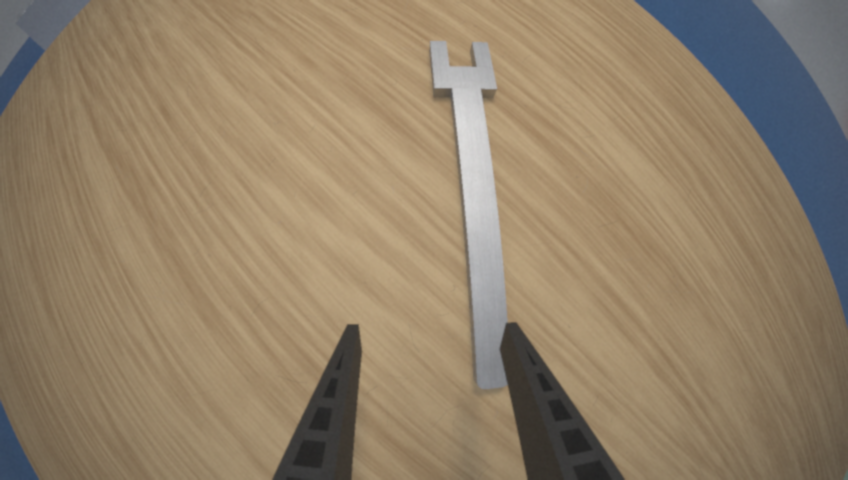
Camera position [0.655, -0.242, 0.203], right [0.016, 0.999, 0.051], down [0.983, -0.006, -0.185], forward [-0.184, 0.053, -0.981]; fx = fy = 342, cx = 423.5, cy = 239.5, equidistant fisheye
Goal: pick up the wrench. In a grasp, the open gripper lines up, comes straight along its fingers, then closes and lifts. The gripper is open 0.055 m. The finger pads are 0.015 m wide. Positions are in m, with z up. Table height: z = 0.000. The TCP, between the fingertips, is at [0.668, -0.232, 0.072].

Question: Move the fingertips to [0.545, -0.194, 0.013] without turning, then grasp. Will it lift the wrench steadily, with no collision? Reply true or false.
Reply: true

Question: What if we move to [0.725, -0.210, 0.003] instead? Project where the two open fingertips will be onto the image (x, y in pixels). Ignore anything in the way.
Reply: [416, 418] and [506, 413]

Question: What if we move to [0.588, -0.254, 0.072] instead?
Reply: [314, 144] and [441, 143]
